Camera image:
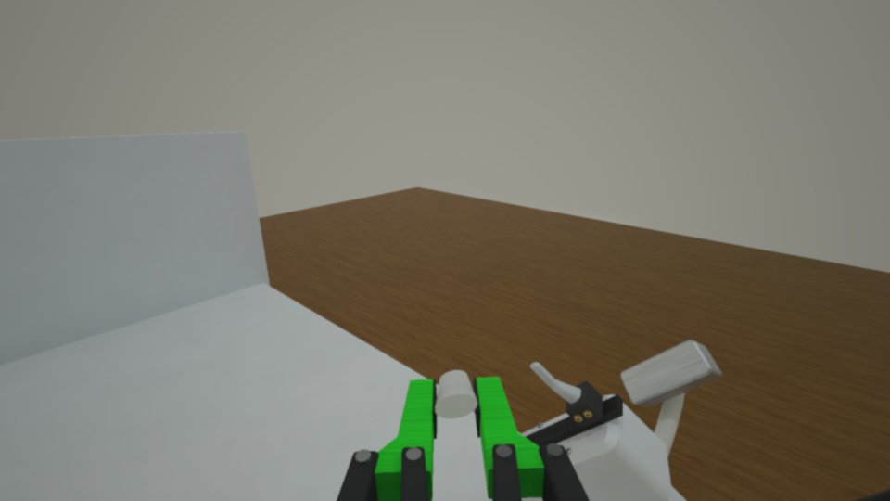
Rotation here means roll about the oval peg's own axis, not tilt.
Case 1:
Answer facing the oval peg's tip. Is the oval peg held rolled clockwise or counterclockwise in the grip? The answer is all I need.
Clockwise
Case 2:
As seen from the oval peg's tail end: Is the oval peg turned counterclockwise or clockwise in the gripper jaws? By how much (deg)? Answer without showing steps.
Counterclockwise, 10°
